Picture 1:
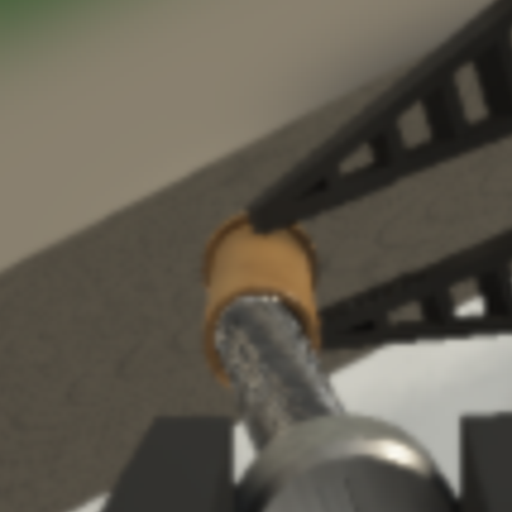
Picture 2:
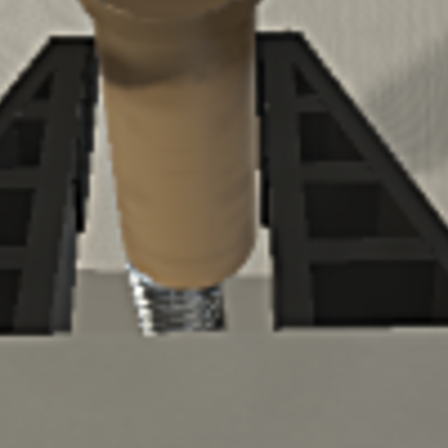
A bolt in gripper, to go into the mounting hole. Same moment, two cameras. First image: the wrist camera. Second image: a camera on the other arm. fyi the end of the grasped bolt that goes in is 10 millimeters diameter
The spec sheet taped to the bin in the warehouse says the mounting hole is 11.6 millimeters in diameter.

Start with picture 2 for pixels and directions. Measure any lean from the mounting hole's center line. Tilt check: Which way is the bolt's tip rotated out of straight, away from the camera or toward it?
The tip is rotated 6° away from the camera.
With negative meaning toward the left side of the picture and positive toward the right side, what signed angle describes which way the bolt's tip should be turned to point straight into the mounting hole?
+3°
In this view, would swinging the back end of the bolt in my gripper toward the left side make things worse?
No
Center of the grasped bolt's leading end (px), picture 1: (255, 333)
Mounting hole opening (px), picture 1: (261, 342)
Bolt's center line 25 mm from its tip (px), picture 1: (283, 396)
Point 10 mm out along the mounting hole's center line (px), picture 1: (261, 364)
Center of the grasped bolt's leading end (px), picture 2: (170, 248)
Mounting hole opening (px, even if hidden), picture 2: (189, 231)
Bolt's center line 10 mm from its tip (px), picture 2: (179, 302)
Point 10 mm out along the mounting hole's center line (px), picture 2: (192, 279)
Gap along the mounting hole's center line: 3 mm
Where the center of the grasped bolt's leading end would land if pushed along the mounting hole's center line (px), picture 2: (168, 231)
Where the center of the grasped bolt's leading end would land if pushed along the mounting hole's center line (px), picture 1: (255, 326)
